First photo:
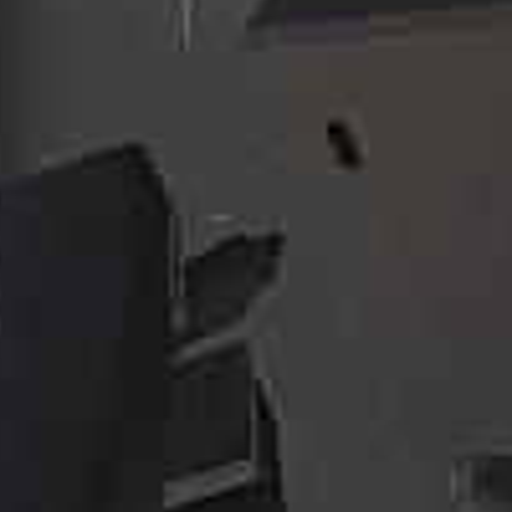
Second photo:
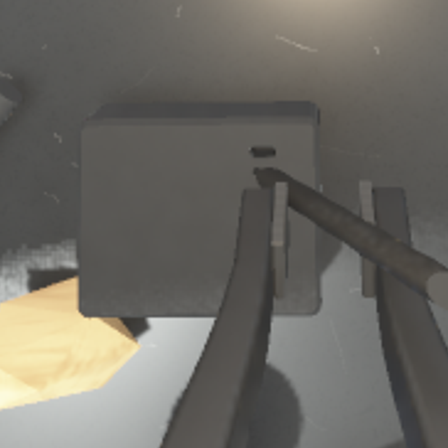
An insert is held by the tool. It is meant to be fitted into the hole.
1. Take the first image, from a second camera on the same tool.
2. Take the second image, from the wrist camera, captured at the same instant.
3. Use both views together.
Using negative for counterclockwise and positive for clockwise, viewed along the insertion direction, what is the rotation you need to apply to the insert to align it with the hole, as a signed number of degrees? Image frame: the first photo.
-28.3°
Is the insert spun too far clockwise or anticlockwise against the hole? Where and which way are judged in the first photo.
clockwise
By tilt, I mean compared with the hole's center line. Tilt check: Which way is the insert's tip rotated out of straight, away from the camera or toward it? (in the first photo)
The tip is rotated 18.1° away from the camera.
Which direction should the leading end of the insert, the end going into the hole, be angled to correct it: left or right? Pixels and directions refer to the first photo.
left
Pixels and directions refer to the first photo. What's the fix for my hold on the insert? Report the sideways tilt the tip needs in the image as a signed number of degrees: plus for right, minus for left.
-18.5°
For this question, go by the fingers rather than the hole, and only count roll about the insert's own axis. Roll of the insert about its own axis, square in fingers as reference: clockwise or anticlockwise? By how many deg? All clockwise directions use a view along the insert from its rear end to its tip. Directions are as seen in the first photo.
Clockwise, 27.5°
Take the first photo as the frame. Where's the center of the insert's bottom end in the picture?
(272, 257)
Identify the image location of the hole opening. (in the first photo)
(343, 146)
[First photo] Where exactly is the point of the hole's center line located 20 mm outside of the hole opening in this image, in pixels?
(272, 283)
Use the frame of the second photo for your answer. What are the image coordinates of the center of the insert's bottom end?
(263, 174)
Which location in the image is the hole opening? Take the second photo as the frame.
(262, 152)
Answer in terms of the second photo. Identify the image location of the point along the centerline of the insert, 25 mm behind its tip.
(310, 203)
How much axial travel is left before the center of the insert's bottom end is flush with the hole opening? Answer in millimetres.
17.9 mm
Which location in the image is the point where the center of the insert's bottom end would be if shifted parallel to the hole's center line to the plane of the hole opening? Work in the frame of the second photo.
(268, 150)
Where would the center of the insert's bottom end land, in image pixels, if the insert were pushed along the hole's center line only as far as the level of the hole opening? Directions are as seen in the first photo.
(335, 136)
